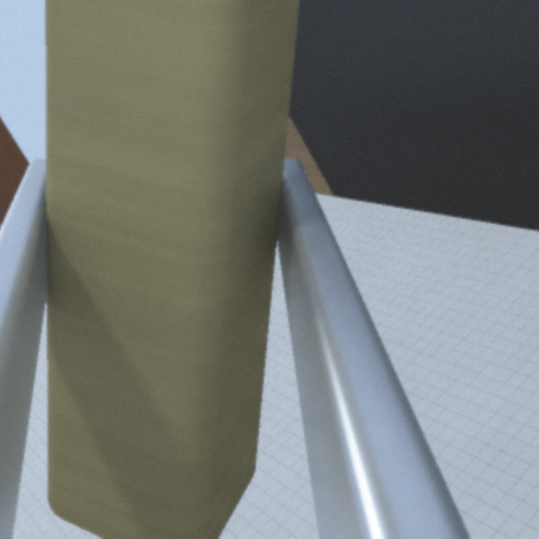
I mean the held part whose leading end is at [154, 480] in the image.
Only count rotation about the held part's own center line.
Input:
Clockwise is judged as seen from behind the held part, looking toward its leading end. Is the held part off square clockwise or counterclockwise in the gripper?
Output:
Clockwise
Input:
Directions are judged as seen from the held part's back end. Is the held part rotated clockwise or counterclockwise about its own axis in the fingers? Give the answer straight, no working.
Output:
Clockwise
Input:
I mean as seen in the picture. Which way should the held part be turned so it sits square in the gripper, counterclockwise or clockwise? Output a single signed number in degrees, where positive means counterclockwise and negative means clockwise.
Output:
27
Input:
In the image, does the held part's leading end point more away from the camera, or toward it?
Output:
Away
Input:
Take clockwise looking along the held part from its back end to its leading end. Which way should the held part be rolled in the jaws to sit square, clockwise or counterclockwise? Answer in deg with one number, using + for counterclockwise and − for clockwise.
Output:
27
